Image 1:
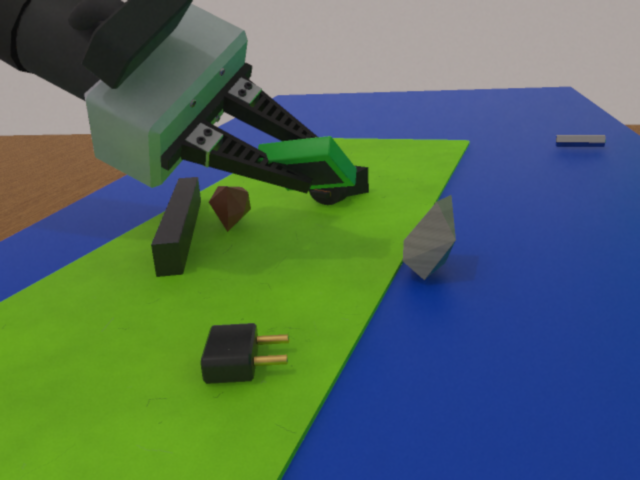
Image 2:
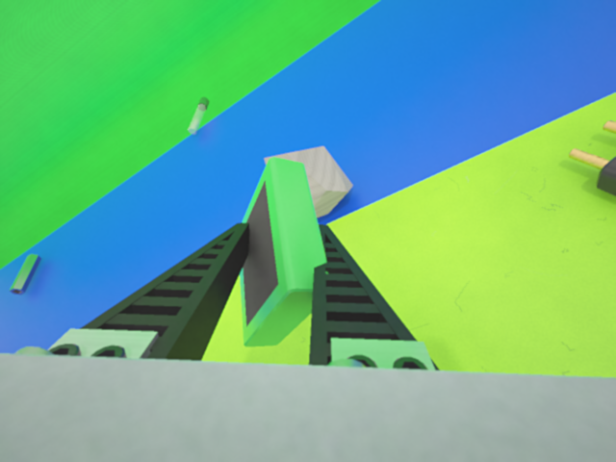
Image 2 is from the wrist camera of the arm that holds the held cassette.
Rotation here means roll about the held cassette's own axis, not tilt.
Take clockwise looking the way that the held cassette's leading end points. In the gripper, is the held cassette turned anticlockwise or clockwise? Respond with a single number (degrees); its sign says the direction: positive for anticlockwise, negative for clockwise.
-25
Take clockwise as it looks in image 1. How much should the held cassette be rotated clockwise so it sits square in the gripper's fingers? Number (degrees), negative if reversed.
25
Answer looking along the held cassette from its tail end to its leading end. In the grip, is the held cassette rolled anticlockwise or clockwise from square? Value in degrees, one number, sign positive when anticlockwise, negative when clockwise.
-25
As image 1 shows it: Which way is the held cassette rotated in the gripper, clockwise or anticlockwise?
anticlockwise
